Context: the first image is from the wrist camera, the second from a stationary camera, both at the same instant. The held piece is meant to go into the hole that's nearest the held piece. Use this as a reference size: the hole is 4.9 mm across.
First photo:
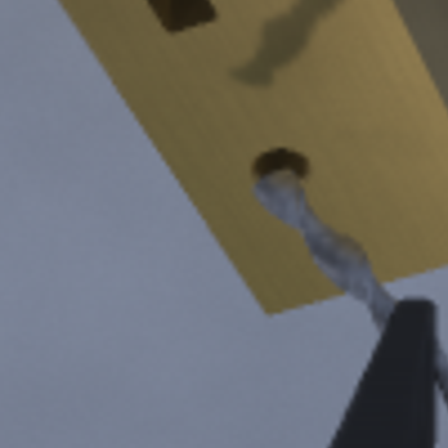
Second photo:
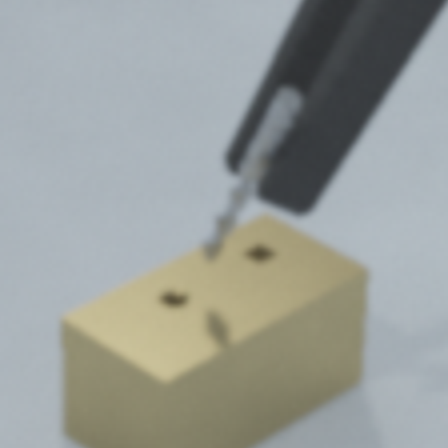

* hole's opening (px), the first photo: [281, 170]
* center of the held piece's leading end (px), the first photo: [271, 180]
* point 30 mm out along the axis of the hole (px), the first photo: [273, 429]
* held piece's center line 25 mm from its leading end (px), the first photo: [435, 363]
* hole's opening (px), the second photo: [174, 298]
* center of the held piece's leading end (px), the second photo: [207, 253]
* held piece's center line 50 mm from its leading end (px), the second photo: [280, 117]
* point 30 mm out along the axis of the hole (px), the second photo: [176, 152]
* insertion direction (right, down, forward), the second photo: [-0.06, 0.84, 0.54]
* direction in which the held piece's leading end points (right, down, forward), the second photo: [-0.29, 0.43, 0.85]
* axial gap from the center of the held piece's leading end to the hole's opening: 7.7 mm
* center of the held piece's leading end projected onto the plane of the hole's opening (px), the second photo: [207, 289]
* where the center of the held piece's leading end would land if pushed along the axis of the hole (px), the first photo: [273, 120]
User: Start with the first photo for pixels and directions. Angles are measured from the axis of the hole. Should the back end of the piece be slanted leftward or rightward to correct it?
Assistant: It should be slanted leftward.
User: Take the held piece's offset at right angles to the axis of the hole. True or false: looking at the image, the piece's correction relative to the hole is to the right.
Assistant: True
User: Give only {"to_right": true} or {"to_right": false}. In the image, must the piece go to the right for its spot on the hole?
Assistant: {"to_right": true}
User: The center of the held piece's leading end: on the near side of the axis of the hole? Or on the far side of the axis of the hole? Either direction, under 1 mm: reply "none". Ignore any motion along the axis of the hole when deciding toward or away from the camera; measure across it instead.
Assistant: near side
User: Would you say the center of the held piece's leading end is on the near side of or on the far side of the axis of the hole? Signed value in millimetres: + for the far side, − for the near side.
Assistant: -6.4
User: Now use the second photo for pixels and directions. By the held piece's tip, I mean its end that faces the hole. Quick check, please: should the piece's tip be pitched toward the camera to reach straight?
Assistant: Yes
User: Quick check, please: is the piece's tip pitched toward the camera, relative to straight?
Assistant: No
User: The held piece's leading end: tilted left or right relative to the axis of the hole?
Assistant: left
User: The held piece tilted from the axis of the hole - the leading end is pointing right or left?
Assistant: left
